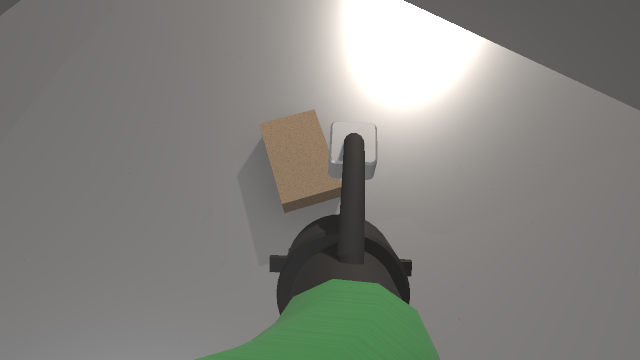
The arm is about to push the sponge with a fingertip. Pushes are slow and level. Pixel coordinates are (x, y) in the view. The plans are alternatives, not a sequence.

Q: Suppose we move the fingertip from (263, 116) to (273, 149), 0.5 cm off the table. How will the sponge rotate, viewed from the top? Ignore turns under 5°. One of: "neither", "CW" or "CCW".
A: CCW

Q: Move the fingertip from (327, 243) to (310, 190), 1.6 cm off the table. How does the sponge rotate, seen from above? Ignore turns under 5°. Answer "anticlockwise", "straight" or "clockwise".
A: straight

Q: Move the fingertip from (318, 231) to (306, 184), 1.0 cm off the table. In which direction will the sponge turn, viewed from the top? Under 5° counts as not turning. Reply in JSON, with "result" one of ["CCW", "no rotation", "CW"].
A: {"result": "no rotation"}
